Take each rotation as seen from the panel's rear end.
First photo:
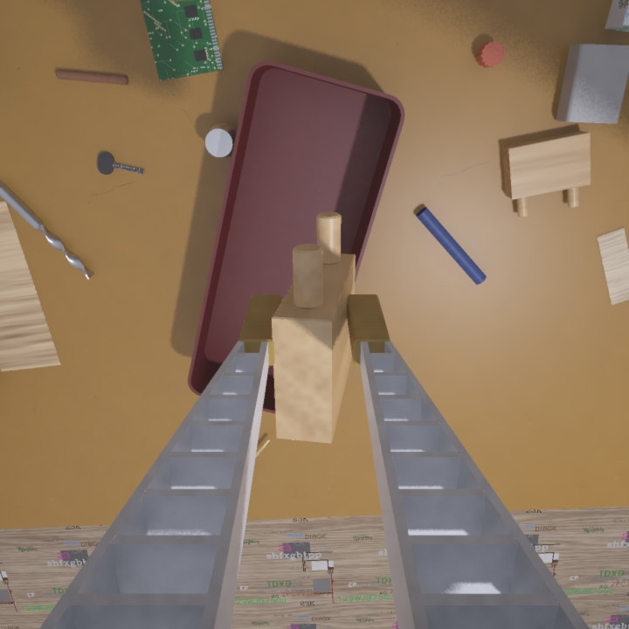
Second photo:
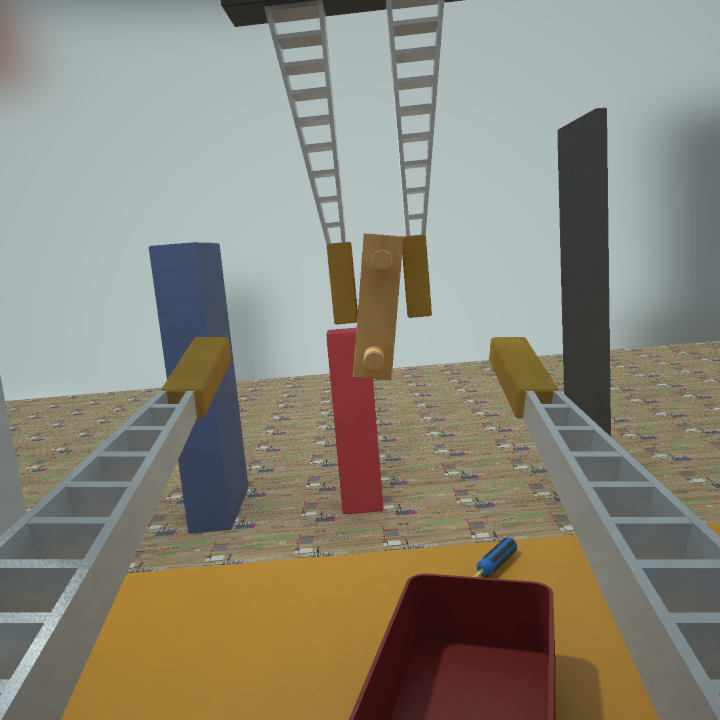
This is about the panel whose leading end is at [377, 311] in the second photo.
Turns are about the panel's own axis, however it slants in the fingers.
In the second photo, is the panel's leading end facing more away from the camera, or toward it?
toward
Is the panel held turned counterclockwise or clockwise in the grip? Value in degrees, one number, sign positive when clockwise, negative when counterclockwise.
-10
